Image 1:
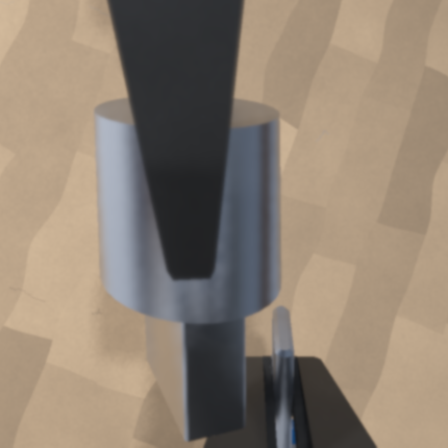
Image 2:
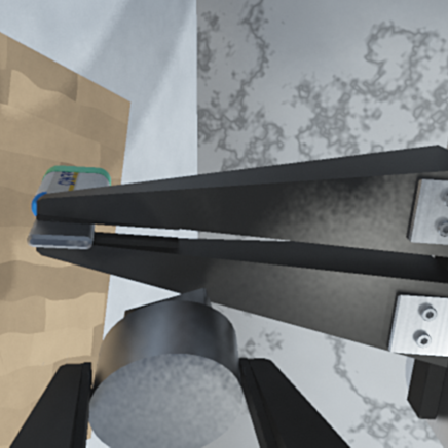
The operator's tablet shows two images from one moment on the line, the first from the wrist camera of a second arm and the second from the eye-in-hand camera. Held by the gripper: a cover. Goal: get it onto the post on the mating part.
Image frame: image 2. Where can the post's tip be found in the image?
(59, 242)

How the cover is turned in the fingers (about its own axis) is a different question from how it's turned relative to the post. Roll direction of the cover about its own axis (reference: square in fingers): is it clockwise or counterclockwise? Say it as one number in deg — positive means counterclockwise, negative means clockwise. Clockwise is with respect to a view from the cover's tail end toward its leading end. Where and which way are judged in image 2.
+18

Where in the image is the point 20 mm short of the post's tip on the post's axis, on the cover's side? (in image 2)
(50, 272)

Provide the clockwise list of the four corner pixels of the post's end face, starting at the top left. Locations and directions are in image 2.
(30, 238), (88, 240), (88, 247), (29, 244)

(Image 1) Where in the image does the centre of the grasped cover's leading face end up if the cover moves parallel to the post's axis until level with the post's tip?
(193, 435)

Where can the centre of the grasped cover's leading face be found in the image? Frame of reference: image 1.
(191, 391)

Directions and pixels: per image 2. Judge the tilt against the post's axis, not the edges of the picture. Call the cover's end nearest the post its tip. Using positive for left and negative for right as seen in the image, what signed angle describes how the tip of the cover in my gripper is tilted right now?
-5°

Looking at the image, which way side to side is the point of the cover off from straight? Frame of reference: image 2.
Right

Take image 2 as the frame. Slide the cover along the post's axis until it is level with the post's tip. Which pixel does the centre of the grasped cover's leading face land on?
(167, 299)

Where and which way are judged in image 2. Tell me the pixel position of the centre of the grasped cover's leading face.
(169, 312)

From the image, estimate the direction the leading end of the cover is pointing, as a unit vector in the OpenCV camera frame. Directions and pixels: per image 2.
[0.04, -0.26, 0.96]

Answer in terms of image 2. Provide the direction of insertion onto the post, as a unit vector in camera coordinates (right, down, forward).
[-0.05, -0.27, 0.96]

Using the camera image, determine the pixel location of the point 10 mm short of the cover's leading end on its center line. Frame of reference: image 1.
(190, 330)

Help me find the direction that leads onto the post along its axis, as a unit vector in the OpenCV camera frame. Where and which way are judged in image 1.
[0.00, 0.94, 0.35]

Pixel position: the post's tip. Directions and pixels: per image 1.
(282, 326)

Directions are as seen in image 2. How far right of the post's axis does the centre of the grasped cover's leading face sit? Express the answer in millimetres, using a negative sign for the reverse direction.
+30

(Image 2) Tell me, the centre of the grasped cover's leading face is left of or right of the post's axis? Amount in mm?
right, 30 mm

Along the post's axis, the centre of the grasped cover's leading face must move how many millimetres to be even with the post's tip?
8 mm

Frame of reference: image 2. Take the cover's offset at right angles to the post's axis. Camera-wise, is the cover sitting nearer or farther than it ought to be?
farther

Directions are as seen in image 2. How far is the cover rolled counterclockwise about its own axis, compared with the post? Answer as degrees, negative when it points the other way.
+22

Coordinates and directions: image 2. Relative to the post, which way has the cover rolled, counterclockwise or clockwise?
counterclockwise
